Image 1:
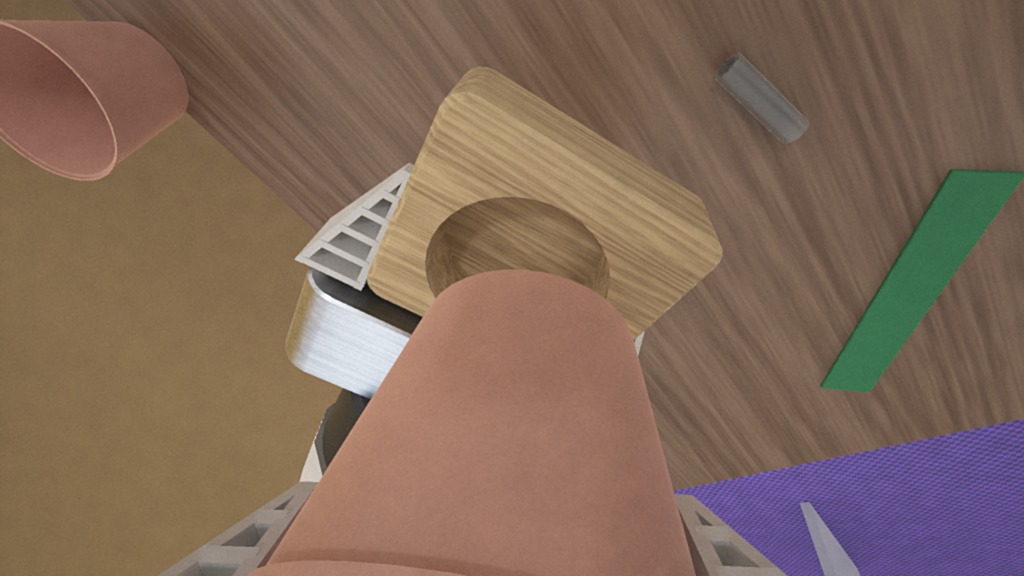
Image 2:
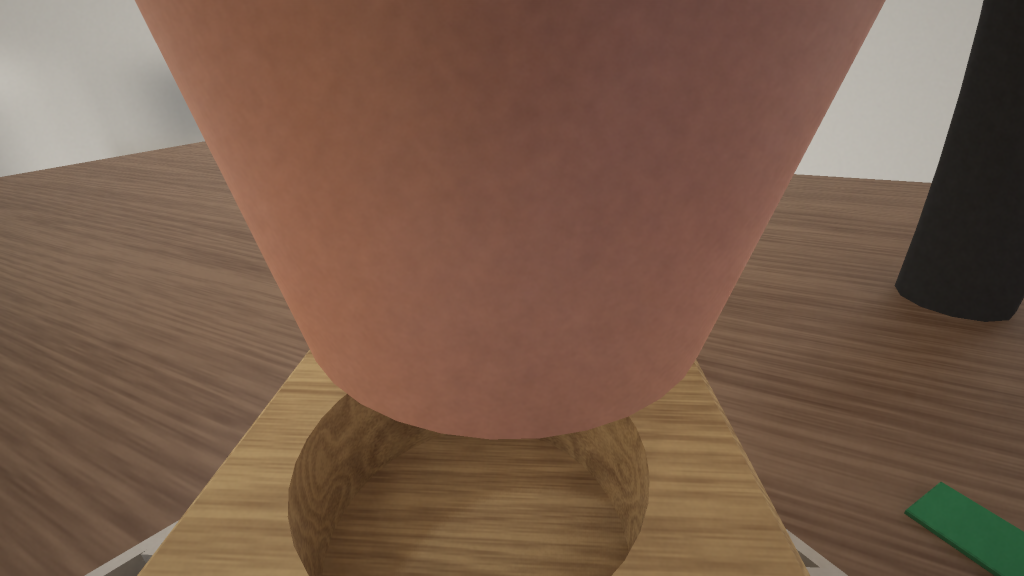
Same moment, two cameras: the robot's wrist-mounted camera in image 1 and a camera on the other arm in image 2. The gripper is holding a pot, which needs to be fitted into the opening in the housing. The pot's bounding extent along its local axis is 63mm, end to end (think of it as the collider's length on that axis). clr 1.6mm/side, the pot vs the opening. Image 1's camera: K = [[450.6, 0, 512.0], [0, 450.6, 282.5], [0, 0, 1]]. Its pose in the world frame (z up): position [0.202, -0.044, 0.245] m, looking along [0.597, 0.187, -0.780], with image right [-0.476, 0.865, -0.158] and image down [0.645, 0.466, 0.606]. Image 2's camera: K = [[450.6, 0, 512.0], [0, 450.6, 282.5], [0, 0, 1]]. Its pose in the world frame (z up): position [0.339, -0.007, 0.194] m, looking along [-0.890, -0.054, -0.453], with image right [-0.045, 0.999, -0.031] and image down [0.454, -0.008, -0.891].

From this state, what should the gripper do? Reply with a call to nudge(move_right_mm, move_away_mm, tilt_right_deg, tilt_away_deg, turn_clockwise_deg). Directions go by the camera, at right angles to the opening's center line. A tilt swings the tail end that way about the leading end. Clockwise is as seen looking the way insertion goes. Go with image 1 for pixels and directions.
nudge(-6.3, 0.9, 0, -4, 0)
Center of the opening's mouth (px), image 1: (515, 280)
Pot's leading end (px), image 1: (526, 348)
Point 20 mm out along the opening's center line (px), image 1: (506, 324)
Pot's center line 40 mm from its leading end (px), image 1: (501, 508)
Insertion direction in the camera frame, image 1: [0.13, -0.62, 0.77]
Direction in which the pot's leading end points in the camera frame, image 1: [0.15, -0.67, 0.73]
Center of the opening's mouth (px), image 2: (473, 445)
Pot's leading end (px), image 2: (506, 288)
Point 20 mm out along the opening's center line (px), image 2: (468, 346)
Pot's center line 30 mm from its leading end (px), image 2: (509, 59)
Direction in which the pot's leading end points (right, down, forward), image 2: [-0.02, 0.86, 0.52]
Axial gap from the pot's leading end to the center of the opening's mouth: 28 mm
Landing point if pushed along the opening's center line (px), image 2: (507, 432)
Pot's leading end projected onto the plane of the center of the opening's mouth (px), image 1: (535, 281)
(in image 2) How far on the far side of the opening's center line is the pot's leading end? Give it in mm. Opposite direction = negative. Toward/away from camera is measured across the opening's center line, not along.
+3
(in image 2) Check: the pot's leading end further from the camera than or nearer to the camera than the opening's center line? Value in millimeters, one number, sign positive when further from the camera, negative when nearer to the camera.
+3
